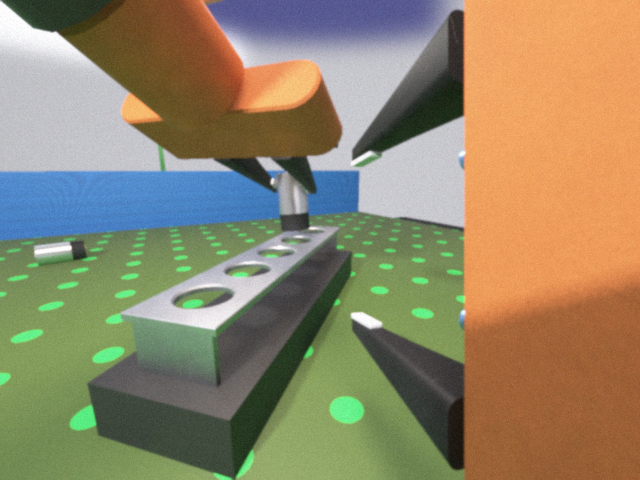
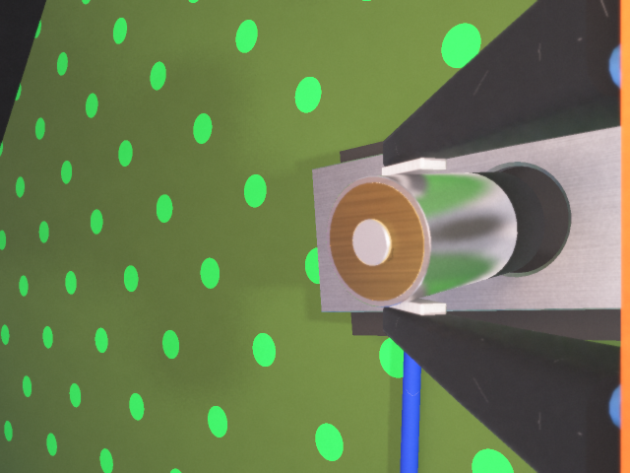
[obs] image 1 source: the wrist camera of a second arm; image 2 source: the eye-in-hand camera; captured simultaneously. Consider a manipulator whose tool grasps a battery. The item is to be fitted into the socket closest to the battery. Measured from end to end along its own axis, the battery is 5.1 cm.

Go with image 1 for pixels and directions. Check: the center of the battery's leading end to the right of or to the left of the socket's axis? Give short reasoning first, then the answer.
Tip at (295, 229), socket at (296, 239)
Gap along the axis ≈ 9.3 mm
Pushed straight in, it lands at (295, 239)
Its miss has a component of 0.9 px to the left
Scale that way ≈ 1.1 px/mm
Offset = 0.9 / 1.1 = 0.8 mm
Final answer: Left

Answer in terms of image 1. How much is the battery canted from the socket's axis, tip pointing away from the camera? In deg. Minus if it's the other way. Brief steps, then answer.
If it were straight, the battery would be seen about 79° from end-on
It's seen about 83° from end-on
Its tail end leans 83 - 79 = 4° further from the camera, so its tip points nearer to the camera
Final answer: -4

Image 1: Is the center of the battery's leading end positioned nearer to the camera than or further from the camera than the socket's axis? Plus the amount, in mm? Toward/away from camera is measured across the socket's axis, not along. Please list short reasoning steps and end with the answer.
Image 1: tip at (295, 229), socket at (296, 239)
Image 2: tip at (495, 222), socket at (512, 219)
Let g be the gap along the axis, d the offset away from image 1's camera, and s the offset to the right in image 1
s ≈ -0.8 mm
In image 1 it looks 9.3 mm out along the axis: 0.97 g + 0.22 d = 9.3
In image 2 it looks 4.1 mm out along the axis: 0.42 g + 0.79 d + 0.45 s = 4.1
Solving: g = 9.4 mm, d = 0.6 mm
Final answer: Further, 0.6 mm

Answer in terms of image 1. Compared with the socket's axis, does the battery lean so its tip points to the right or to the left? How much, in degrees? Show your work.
Tip at (295, 229)
30 mm back along its center line: (292, 196)
If it were straight, that would be at (294, 196)
The difference has a component of 2.4 px to the left
At about 1.13 px/mm, that's 2.4 / 1.13 = 2.1 mm
Its tail end leans asin(2.1 / 30) = 4° that way, so its tip points to the right
Final answer: Right, 4°

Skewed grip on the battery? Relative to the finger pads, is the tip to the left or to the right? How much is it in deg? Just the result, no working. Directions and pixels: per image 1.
Right, 5°
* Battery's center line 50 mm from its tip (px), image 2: (373, 242)
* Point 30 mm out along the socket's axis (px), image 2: (455, 216)
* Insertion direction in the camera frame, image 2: [0.67, 0.00, 0.74]
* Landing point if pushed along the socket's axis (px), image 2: (511, 223)

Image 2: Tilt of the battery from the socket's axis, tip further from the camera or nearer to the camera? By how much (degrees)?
Nearer, 1°
